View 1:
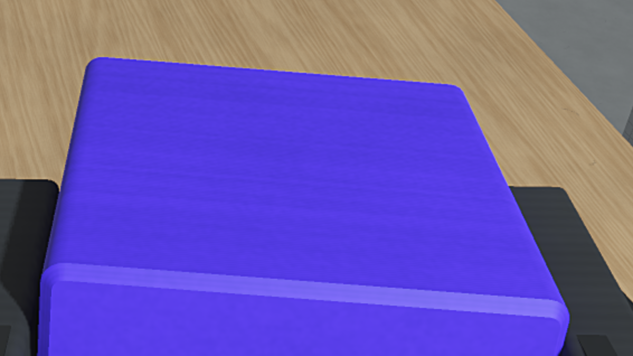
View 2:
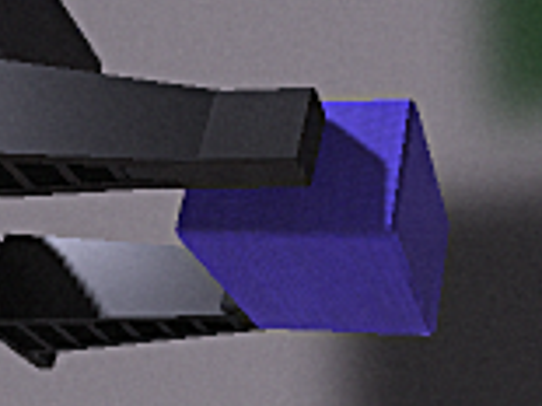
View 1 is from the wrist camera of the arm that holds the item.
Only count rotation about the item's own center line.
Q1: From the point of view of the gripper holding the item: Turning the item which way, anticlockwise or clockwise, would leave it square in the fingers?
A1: Anticlockwise

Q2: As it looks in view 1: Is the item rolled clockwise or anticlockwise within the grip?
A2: Clockwise
